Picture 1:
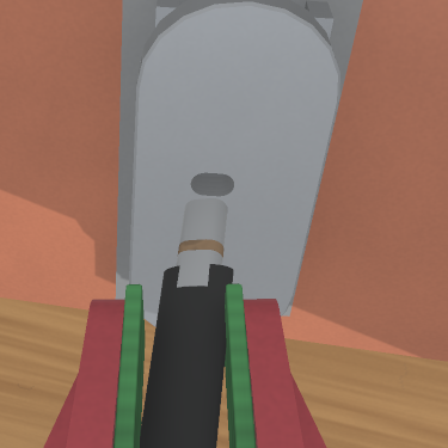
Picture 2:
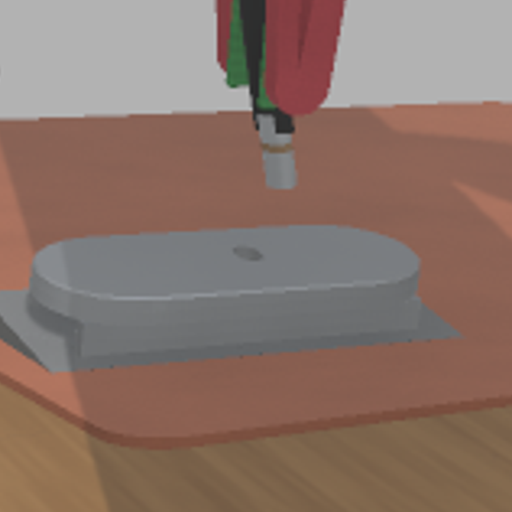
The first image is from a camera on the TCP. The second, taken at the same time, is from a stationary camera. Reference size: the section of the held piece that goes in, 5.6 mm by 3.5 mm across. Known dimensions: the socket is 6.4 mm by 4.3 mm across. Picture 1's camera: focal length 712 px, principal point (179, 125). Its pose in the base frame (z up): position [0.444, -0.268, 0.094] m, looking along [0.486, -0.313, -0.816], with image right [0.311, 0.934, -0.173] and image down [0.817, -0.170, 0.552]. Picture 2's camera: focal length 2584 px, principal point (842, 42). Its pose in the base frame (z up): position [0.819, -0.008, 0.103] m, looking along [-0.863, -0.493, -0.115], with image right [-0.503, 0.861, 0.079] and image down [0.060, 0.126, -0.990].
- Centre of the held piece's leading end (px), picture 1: (206, 206)
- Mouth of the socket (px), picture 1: (212, 184)
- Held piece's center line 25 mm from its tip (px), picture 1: (182, 396)
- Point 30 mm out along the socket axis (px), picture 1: (218, 355)
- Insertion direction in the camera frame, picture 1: [0.02, -0.57, 0.82]
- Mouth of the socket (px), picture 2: (248, 253)
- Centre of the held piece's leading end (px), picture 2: (282, 185)
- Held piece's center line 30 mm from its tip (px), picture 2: (258, 10)
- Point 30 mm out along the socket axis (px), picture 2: (270, 79)
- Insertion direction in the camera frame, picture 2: [-0.17, 0.96, 0.24]
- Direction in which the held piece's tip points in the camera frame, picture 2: [0.06, 0.95, 0.29]
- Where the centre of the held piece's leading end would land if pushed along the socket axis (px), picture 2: (274, 248)
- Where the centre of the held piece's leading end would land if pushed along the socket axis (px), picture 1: (205, 155)

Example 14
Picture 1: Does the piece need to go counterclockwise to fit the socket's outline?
No

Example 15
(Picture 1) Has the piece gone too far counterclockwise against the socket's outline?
Yes

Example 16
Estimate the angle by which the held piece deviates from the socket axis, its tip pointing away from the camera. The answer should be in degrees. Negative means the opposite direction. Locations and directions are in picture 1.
-12.3

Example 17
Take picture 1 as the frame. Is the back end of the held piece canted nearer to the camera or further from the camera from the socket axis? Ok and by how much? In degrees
Further, 12.3°

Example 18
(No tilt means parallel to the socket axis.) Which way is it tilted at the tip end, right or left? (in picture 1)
right

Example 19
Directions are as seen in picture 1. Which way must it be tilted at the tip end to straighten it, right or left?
left

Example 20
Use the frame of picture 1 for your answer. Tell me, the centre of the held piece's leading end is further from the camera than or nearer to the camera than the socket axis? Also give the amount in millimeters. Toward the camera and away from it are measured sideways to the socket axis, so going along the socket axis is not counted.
Nearer, 5.5 mm

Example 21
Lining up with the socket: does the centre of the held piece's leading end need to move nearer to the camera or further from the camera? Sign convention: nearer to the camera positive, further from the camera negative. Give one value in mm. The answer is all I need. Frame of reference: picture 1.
-5.5

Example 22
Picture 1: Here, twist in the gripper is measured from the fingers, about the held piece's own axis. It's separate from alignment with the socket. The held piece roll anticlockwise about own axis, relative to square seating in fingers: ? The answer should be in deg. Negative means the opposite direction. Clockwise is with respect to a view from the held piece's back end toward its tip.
16.5

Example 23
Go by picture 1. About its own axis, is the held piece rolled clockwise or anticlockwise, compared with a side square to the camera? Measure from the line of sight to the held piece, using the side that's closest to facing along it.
Anticlockwise
